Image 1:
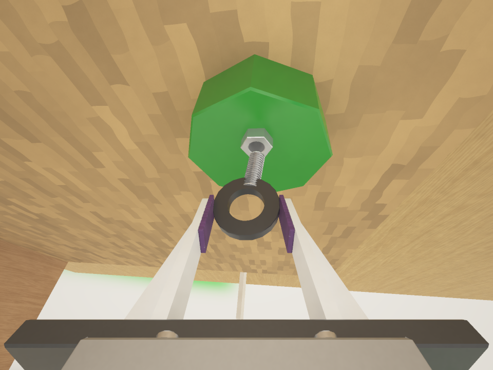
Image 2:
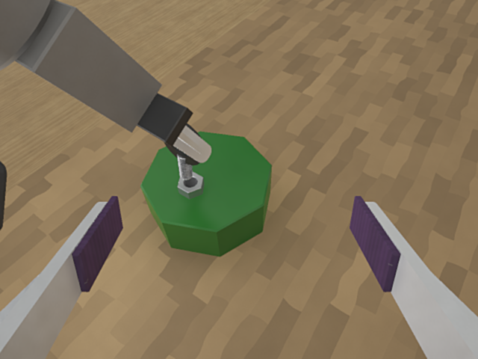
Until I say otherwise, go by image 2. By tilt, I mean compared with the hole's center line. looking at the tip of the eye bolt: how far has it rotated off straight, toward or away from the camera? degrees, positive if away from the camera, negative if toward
+4.9°
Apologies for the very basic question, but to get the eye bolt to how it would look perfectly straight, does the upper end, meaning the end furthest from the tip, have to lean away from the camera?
Yes
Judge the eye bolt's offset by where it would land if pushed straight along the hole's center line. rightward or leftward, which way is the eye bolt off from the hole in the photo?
leftward
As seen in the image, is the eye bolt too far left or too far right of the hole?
Too far left
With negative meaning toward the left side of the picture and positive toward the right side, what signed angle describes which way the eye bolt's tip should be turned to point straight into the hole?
+4.0°
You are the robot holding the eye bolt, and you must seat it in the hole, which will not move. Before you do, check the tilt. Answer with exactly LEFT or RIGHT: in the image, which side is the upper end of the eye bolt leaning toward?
RIGHT
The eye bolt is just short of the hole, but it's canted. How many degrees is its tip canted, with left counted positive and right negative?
+4.0°
